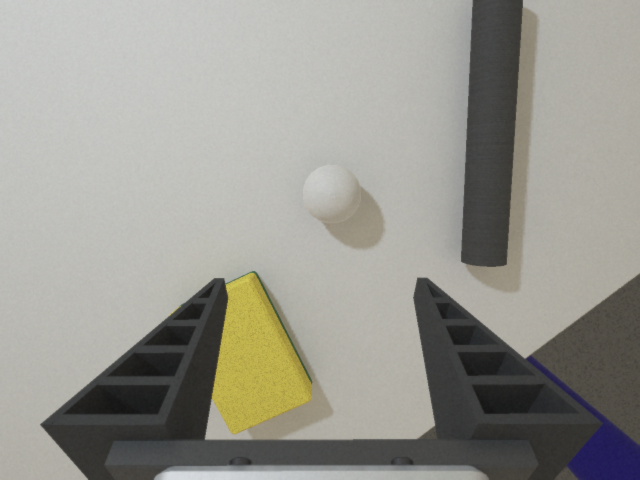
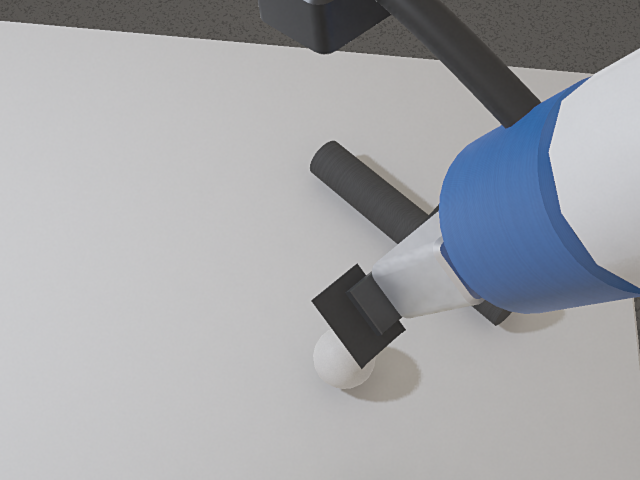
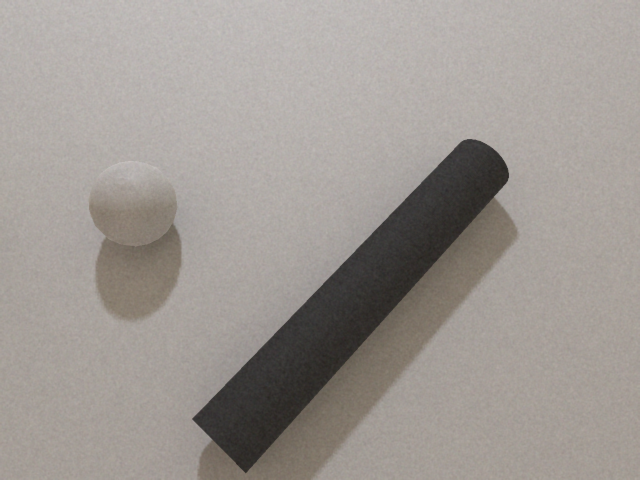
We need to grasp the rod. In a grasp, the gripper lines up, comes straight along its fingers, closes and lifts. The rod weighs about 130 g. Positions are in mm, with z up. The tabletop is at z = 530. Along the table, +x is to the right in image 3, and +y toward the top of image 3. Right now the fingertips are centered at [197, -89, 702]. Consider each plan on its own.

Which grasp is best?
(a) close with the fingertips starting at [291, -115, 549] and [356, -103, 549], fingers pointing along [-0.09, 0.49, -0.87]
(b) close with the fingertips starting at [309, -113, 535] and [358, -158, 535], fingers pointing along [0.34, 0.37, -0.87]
(b)

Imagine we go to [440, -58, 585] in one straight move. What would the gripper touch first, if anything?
Nothing

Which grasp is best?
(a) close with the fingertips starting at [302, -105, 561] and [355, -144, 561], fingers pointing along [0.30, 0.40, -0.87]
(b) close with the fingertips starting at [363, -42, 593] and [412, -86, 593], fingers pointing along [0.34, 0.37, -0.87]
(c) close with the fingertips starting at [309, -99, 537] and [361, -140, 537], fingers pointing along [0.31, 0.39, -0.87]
(c)

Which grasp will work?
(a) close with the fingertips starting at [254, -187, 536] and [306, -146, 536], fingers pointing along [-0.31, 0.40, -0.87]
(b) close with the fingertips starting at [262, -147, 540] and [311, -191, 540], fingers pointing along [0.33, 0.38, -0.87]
(b)

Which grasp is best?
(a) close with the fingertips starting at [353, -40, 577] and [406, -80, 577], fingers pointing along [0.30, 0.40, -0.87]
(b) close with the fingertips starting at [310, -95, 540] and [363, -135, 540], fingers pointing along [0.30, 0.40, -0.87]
(b)

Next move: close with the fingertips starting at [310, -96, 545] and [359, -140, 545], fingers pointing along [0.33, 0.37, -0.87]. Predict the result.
It's held firmly, and lifts cleanly.

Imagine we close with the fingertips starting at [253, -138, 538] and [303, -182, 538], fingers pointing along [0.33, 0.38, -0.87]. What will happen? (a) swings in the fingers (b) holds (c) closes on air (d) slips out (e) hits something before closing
b
